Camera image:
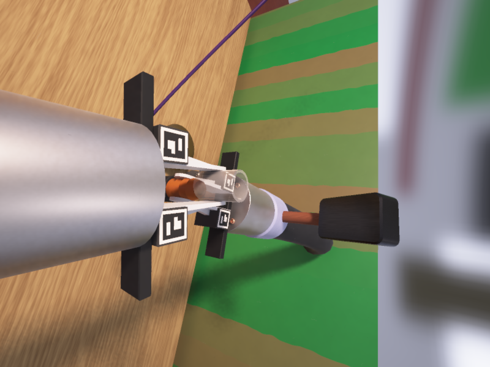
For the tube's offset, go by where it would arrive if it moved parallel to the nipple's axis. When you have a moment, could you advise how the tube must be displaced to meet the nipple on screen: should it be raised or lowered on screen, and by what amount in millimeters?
Lowered, 2.7 mm
